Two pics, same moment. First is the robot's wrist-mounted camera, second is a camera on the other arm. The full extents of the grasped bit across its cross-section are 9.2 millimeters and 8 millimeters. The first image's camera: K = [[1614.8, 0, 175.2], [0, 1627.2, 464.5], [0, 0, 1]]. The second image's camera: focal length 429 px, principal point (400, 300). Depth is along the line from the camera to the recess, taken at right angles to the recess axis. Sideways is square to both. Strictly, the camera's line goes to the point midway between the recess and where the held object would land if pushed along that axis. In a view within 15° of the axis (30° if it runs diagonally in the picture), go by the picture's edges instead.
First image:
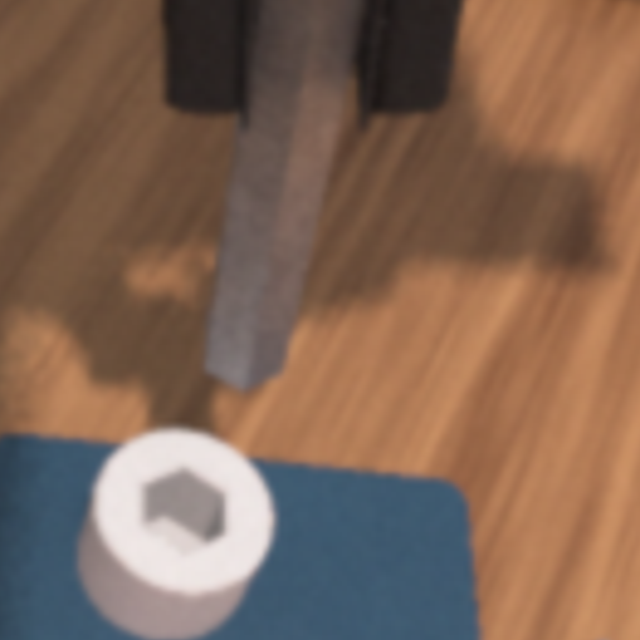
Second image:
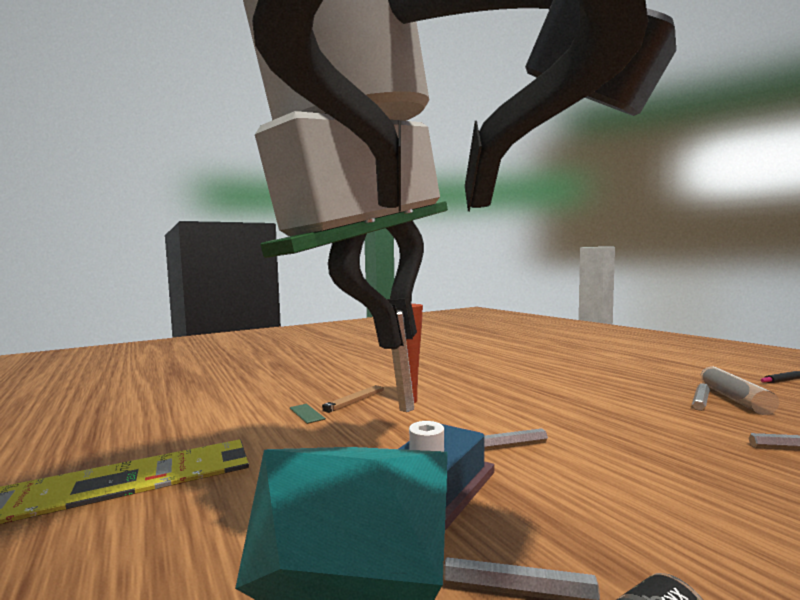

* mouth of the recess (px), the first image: (185, 507)
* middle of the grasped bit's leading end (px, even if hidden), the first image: (243, 356)
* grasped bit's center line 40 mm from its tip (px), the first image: (298, 60)
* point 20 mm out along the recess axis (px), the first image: (230, 400)
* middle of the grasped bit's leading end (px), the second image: (407, 409)
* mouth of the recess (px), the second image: (426, 427)
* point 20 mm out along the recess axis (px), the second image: (426, 389)
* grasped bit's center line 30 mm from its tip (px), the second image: (400, 356)
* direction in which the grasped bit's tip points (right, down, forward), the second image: [0.12, 0.98, 0.18]
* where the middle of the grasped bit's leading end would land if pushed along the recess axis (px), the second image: (407, 418)
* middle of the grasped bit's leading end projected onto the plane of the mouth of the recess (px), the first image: (230, 386)
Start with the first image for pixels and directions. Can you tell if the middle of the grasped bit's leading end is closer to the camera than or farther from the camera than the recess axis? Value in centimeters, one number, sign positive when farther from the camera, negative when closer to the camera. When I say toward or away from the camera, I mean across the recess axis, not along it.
1.56
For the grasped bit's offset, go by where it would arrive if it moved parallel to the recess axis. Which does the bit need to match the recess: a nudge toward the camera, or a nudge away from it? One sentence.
It needs a nudge toward the camera.
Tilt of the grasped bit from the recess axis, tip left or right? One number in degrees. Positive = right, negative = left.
7
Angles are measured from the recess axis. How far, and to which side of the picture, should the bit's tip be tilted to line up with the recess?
7° to the left
